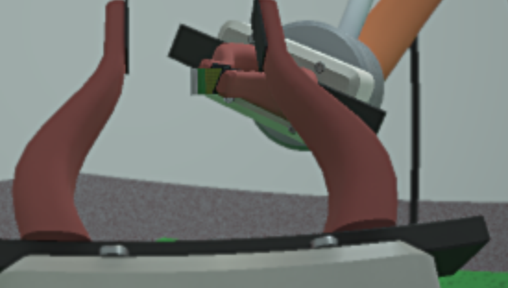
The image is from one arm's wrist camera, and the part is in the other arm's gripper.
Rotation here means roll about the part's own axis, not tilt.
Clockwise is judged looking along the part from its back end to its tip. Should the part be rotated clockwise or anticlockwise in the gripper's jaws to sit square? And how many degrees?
Anticlockwise, 24°
